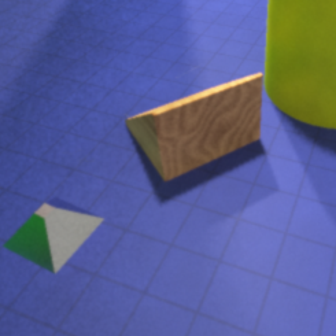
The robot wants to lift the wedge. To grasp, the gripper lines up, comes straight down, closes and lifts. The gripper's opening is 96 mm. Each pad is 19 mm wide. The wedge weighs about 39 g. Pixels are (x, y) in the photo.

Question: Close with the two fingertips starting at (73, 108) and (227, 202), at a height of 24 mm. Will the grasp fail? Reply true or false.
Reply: true
